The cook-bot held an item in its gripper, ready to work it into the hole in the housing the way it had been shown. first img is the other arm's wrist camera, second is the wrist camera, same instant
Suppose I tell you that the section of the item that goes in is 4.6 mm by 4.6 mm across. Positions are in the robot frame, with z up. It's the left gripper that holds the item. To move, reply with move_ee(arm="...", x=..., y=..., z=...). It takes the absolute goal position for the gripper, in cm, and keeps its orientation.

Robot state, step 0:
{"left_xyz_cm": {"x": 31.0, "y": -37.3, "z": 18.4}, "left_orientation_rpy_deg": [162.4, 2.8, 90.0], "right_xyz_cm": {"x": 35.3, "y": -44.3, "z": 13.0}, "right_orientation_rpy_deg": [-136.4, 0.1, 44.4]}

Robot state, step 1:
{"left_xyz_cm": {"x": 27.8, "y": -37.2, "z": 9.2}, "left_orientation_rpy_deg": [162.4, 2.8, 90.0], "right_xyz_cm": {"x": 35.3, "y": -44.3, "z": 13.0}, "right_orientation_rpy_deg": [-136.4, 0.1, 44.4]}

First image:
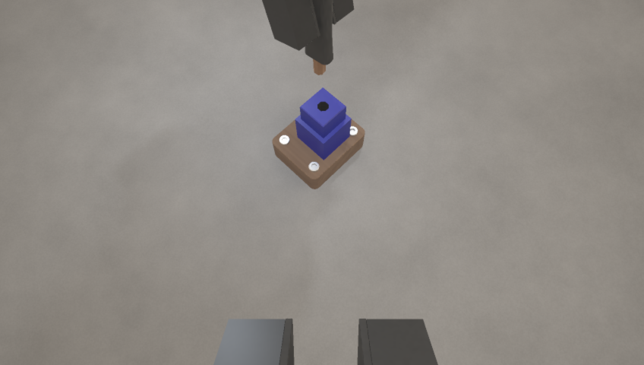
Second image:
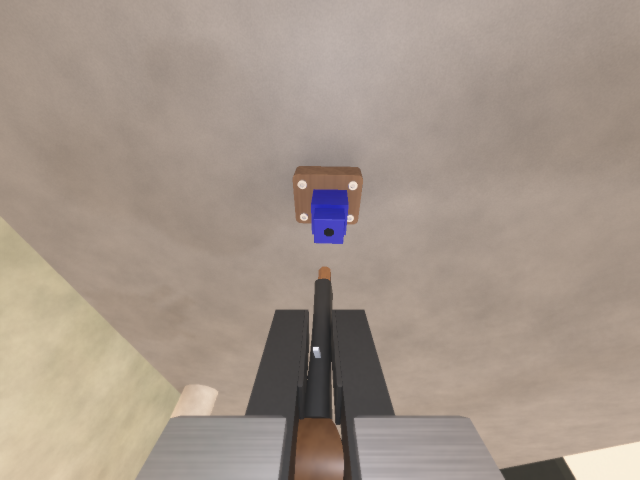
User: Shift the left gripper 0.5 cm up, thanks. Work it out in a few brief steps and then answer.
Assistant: Now at {"x": 27.8, "y": -37.2, "z": 9.2}
Move by {"x": 0.0, "y": 0.0, "z": 0.5}
x: 27.8 + 0.0 = 27.8
y: -37.2 + 0.0 = -37.2
z: 9.2 + 0.5 = 9.7
Answer: move_ee(arm="left", x=27.8, y=-37.2, z=9.7)
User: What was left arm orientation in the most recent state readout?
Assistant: [162.4, 2.8, 90.0]
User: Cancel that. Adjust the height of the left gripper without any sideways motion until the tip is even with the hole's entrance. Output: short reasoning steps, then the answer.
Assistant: Now at {"x": 27.8, "y": -37.2, "z": 9.2}
Move by {"x": 0.0, "y": 0.0, "z": -2.6}
x: 27.8 + 0.0 = 27.8
y: -37.2 + 0.0 = -37.2
z: 9.2 - 2.6 = 6.6
Answer: move_ee(arm="left", x=27.8, y=-37.2, z=6.6)
